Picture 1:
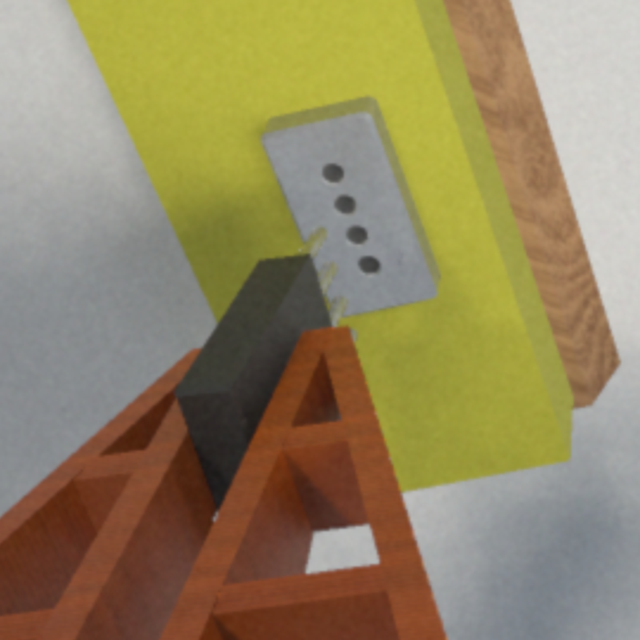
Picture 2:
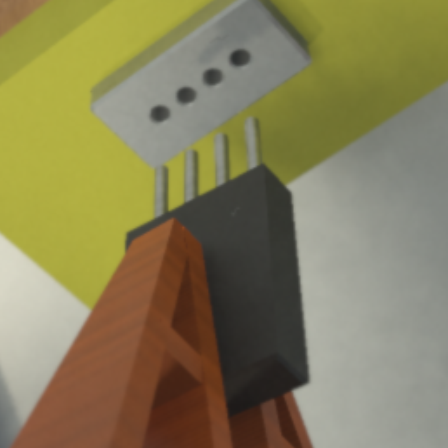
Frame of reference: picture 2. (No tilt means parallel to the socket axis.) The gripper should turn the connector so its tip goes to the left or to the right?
So the tip goes to the left.

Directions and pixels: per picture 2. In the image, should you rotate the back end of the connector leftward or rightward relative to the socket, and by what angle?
Rightward, 2°

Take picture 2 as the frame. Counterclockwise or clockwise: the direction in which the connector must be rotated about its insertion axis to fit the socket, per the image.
counterclockwise

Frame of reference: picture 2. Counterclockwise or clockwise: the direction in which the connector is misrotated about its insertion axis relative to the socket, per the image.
clockwise

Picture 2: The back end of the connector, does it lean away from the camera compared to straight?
Yes
